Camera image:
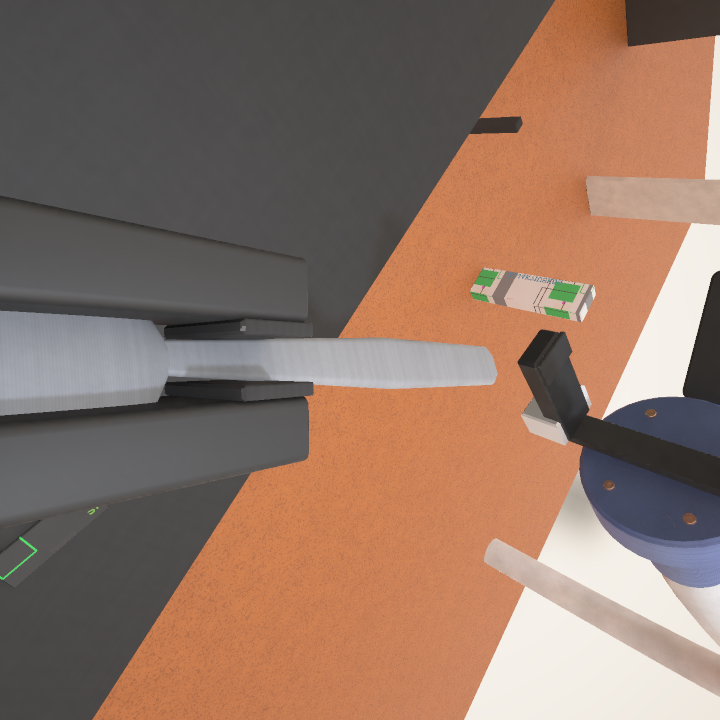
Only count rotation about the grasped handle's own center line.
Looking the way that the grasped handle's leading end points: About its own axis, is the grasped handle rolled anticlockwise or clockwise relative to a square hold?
anticlockwise
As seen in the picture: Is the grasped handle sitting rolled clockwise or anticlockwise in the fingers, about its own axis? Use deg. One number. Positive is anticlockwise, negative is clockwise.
+16
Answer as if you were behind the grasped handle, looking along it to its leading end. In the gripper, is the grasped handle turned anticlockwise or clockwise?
anticlockwise
